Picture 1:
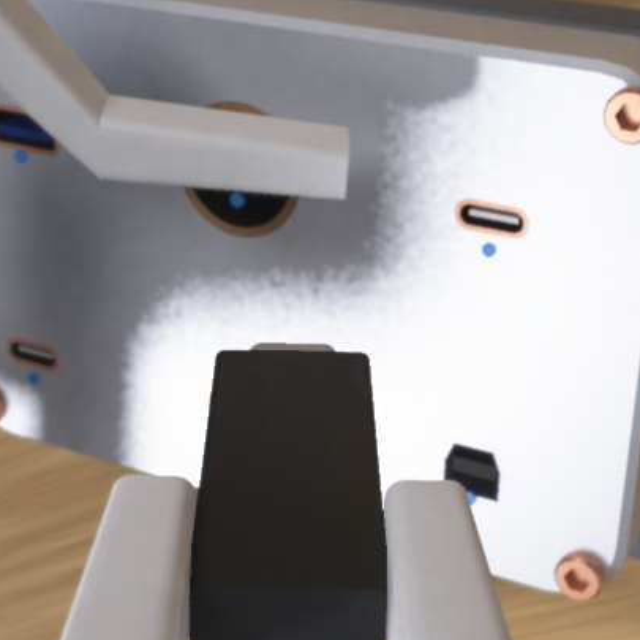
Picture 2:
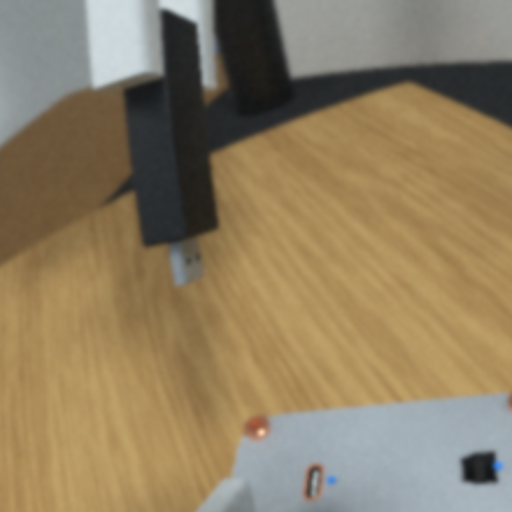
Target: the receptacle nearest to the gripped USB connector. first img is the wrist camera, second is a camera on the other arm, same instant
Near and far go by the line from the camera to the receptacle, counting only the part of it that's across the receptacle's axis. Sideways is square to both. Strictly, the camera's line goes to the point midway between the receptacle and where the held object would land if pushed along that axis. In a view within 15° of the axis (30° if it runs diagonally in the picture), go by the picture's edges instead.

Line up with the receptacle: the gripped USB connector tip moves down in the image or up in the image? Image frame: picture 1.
down

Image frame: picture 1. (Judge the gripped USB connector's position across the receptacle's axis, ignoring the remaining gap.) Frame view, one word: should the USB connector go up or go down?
down

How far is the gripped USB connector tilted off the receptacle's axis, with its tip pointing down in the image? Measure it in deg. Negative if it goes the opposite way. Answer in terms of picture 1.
-1

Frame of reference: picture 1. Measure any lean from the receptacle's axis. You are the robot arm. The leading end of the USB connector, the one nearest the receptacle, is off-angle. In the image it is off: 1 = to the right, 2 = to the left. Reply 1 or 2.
2

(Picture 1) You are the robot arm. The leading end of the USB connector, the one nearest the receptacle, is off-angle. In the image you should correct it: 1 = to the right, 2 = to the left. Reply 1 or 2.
1

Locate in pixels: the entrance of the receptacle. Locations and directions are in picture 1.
(491,218)

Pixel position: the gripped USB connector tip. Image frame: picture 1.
(292,353)

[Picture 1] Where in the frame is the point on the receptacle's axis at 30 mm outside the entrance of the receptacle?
(397,301)

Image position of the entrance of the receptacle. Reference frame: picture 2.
(313,481)

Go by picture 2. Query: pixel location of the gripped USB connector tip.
(190,280)

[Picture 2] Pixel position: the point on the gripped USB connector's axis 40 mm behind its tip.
(161,39)

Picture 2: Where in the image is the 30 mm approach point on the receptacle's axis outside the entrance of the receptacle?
(269,392)

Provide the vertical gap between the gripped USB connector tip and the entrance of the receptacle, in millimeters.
57.0 mm

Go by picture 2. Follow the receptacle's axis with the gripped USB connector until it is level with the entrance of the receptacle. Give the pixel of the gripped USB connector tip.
(292,480)

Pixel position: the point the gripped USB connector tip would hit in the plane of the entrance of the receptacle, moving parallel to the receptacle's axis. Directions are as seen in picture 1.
(500,180)

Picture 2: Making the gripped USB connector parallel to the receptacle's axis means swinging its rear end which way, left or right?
left
